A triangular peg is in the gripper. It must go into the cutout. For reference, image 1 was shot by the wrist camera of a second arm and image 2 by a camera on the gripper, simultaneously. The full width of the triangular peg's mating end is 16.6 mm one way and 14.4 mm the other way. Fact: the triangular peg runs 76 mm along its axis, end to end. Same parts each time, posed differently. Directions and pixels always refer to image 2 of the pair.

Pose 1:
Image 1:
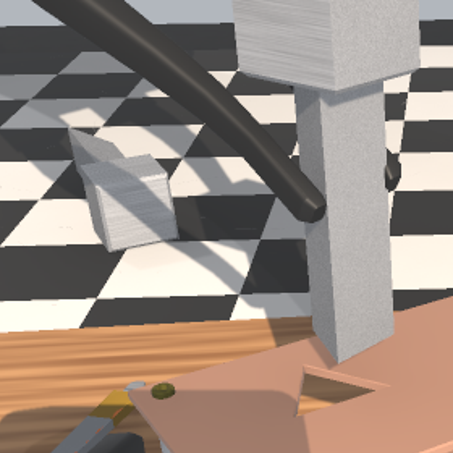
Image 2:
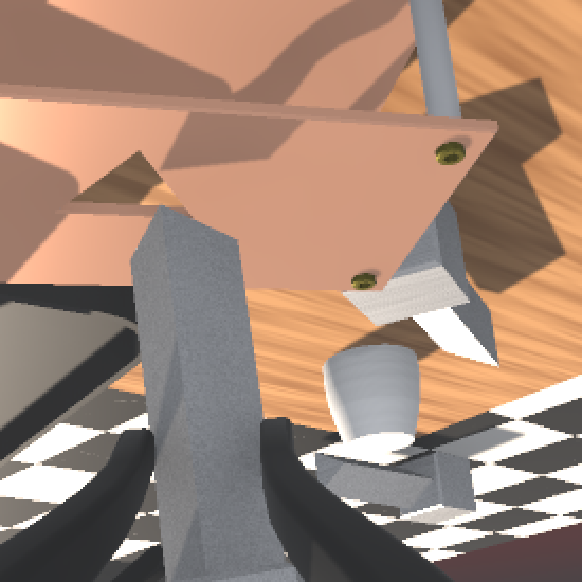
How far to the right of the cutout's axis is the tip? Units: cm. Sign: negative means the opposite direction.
0.6
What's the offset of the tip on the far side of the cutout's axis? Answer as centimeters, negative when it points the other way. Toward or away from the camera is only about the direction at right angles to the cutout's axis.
-0.1
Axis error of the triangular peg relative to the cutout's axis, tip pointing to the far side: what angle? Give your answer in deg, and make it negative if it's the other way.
0
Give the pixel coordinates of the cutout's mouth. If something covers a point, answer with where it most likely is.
[130, 195]
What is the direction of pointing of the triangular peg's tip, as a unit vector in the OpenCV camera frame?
[-0.16, -0.94, 0.31]

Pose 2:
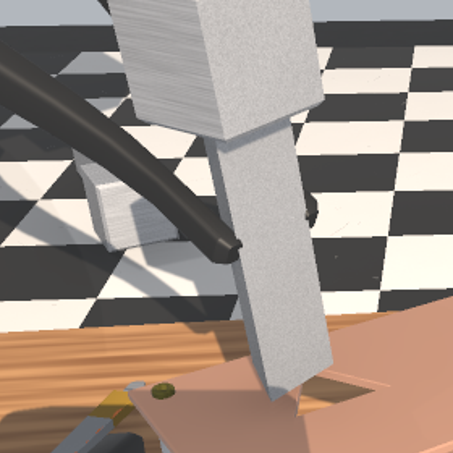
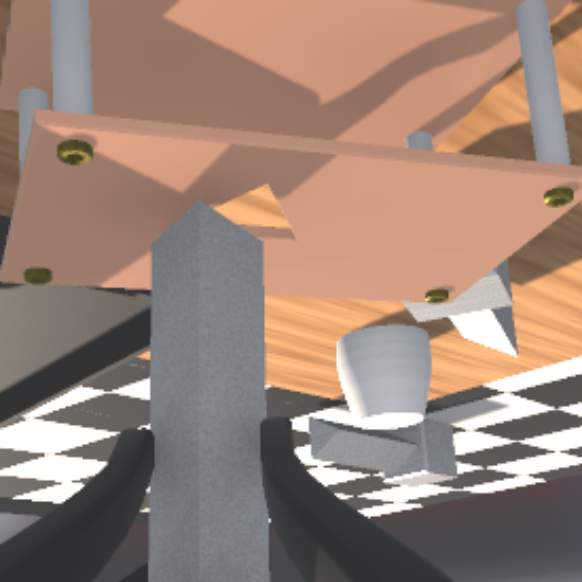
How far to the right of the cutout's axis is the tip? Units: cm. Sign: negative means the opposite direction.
-0.6
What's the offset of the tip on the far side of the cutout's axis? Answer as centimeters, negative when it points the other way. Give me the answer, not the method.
-0.5
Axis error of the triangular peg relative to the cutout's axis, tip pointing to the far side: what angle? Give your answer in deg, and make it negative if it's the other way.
1
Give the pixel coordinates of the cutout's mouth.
[244, 219]
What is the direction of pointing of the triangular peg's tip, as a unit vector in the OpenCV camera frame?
[-0.04, -0.97, 0.26]

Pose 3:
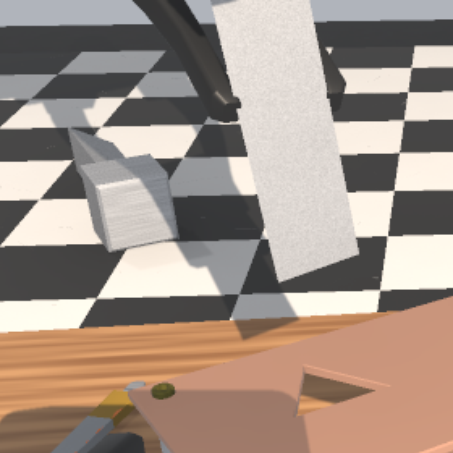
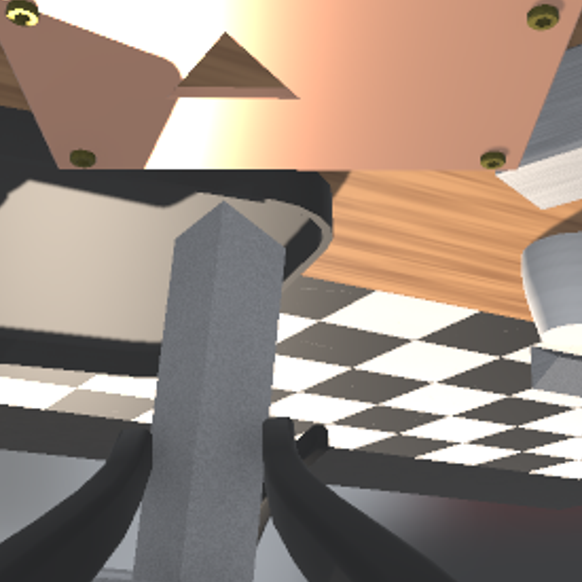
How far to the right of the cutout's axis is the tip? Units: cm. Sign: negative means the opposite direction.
0.0
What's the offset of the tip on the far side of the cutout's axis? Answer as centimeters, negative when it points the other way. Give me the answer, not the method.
-0.3
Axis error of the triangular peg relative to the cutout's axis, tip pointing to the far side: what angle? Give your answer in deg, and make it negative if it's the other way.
1
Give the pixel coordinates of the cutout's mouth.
[230, 77]
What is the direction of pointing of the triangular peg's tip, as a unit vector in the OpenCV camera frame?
[0.08, -0.96, 0.26]

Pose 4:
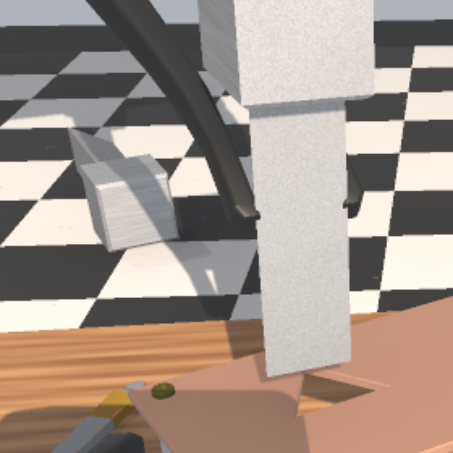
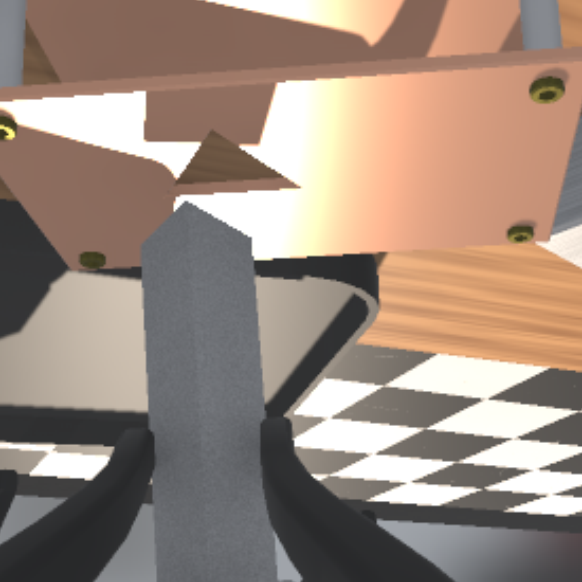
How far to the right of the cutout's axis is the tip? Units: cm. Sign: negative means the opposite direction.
-0.5
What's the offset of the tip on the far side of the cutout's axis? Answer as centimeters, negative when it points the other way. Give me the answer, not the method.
0.1
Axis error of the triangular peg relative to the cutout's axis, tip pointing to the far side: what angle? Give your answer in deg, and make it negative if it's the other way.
-2
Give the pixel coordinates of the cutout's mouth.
[226, 173]
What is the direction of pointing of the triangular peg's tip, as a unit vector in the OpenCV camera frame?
[-0.09, -0.97, 0.24]

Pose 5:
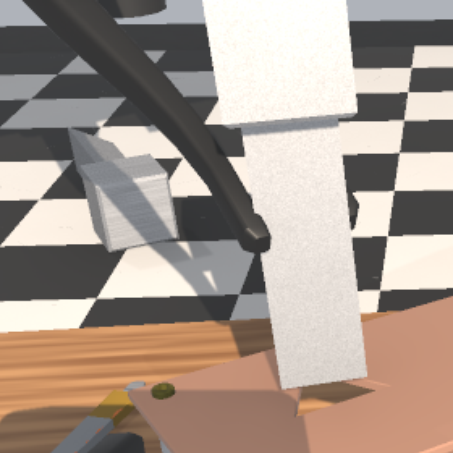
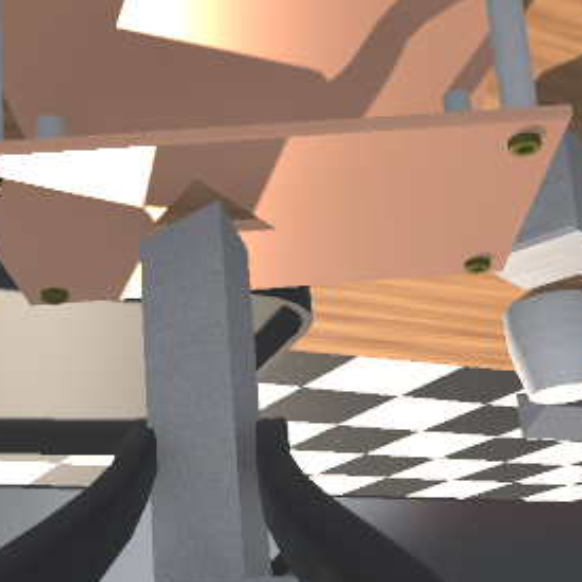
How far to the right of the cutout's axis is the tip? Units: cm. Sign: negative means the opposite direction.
0.0
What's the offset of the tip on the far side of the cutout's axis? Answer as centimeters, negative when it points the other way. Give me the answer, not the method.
-0.2
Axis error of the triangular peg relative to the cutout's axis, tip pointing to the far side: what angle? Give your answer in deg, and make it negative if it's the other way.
2
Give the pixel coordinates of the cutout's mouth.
[204, 217]
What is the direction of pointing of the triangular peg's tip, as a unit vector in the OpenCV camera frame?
[-0.09, -0.96, 0.28]
